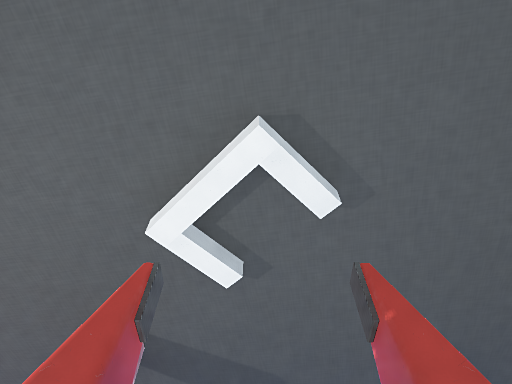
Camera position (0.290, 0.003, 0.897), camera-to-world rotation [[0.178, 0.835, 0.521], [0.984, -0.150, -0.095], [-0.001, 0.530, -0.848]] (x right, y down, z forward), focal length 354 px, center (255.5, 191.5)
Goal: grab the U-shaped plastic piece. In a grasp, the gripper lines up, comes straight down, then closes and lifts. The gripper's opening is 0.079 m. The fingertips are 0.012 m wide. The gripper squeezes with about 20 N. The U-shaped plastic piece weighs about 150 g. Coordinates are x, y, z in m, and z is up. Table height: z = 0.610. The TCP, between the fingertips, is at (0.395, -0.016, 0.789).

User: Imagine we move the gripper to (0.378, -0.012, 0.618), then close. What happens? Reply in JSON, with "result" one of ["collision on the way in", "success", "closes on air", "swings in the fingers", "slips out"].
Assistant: {"result": "closes on air"}
